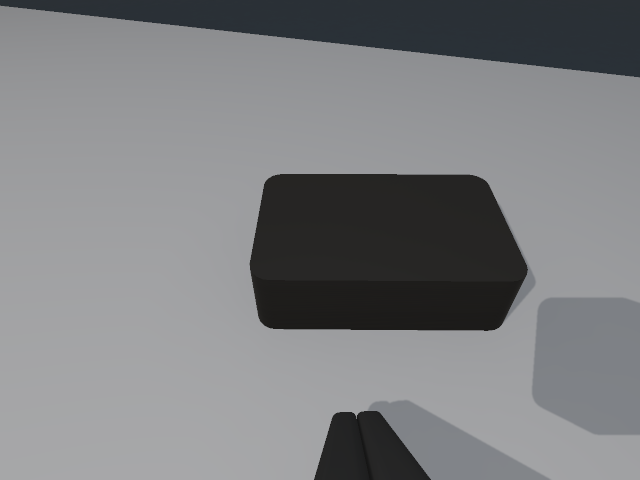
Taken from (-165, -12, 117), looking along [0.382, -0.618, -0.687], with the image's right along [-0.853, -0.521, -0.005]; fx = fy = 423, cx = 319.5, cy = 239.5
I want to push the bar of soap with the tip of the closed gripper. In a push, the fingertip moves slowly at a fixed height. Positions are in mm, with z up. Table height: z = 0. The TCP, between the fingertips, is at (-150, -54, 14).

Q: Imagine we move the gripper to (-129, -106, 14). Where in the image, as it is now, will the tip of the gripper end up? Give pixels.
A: (373, 259)

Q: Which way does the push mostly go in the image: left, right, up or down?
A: up

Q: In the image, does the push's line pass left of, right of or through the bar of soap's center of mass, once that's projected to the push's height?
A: Through it

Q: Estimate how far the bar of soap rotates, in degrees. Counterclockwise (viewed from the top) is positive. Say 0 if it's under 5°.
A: 0

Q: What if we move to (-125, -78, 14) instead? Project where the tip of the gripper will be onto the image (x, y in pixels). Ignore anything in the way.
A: (320, 313)

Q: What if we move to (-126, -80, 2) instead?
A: (326, 333)

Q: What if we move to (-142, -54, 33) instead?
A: (327, 371)

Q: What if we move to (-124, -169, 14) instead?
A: (427, 166)
